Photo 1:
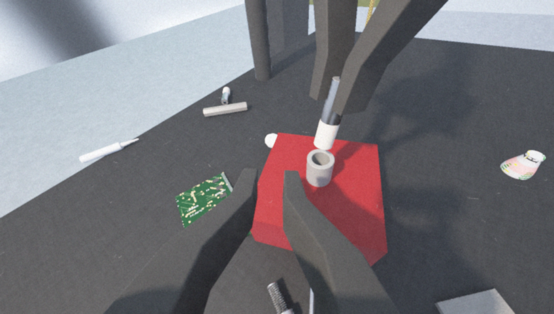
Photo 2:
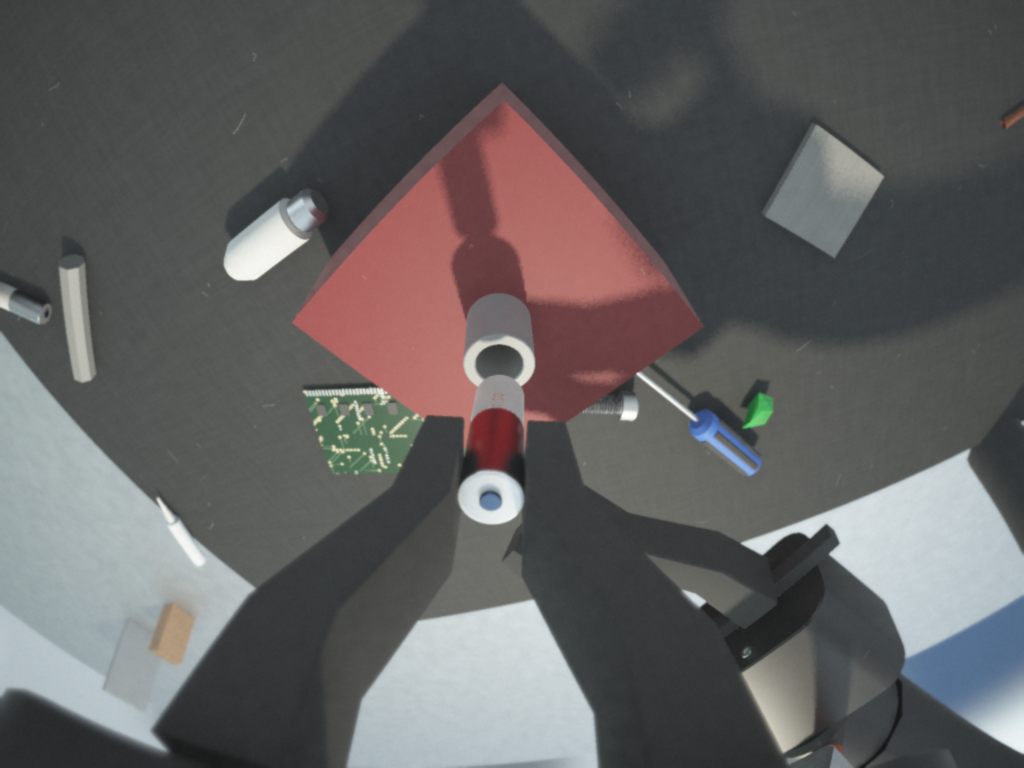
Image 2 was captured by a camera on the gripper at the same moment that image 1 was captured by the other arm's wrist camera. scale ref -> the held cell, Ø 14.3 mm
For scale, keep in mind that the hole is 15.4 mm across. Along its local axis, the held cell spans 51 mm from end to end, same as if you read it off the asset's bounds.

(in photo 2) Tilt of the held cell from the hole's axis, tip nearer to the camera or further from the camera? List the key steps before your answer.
Tip at (499,396)
50 mm back along its center line: (490,499)
If it were straight, that would be at (501,537)
The difference has a component of 32.6 px nearer to the camera
At about 2.72 px/mm, that's 32.6 / 2.72 = 12.0 mm
Its tail end leans asin(12.0 / 50) = 14° that way, so its tip points further from the camera
Answer: Further
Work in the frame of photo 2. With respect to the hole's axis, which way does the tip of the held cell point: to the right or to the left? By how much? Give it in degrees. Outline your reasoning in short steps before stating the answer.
Tip at (499,396)
50 mm back along its center line: (490,499)
If it were straight, that would be at (501,537)
The difference has a component of 10.0 px to the left
At about 4.57 px/mm, that's 10.0 / 4.57 = 2.2 mm
Its tail end leans asin(2.2 / 50) = 3° that way, so its tip points to the right
Answer: Right, 3°
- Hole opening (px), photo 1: (320,158)
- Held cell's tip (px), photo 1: (322,144)
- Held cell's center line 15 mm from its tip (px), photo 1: (327,128)
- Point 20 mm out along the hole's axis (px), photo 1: (323,141)
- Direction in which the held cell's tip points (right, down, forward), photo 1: [-0.10, 0.78, 0.62]
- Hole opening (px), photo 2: (499,364)
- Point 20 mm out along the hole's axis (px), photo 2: (499,405)
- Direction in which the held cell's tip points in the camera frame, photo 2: [0.02, -0.41, 0.91]
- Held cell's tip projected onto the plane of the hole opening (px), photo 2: (499,364)
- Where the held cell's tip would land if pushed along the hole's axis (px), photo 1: (321,158)
